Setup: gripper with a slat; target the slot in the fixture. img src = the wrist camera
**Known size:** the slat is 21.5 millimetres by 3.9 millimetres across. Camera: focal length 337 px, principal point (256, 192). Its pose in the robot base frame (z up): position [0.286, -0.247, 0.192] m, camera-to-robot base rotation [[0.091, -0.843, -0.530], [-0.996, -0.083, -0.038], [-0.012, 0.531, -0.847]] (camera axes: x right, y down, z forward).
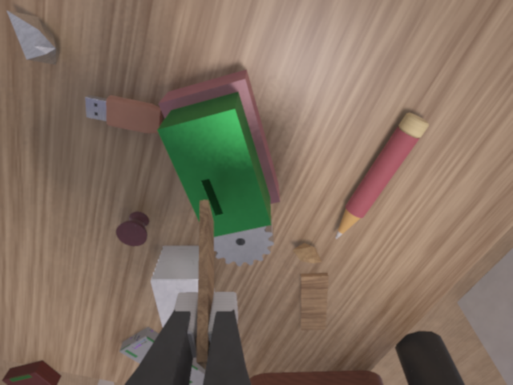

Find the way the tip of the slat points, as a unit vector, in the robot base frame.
[0.41, 0.12, -0.90]
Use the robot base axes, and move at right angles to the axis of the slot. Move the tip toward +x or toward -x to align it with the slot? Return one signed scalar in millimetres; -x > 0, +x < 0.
-0.5
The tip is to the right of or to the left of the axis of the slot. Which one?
left
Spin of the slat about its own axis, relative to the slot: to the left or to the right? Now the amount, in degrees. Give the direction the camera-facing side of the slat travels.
14.3 degrees right
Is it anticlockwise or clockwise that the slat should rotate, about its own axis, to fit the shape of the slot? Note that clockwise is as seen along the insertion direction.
anticlockwise
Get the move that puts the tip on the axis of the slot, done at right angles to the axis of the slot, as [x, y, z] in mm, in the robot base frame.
[0.5, -1.1, 0.0]
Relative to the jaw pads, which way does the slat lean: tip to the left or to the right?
left
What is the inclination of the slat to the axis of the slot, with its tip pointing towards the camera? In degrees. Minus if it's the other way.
22.9
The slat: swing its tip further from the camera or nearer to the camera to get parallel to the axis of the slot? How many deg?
22.9 degrees further
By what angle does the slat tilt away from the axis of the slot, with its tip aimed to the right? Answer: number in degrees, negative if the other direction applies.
-10.9
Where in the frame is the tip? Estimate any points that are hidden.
(207, 211)
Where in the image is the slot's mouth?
(212, 198)
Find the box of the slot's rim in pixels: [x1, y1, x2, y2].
[200, 179, 223, 216]
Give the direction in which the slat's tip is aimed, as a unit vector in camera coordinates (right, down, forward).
[-0.07, -0.83, 0.55]
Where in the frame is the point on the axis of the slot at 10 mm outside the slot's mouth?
(209, 209)
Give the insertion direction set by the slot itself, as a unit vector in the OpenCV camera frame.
[0.01, -0.53, 0.85]
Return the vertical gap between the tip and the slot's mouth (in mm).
11.4
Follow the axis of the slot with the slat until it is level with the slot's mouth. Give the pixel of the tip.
(210, 198)
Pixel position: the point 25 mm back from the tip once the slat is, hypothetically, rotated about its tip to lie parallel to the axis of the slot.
(199, 246)
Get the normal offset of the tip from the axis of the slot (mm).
1.2
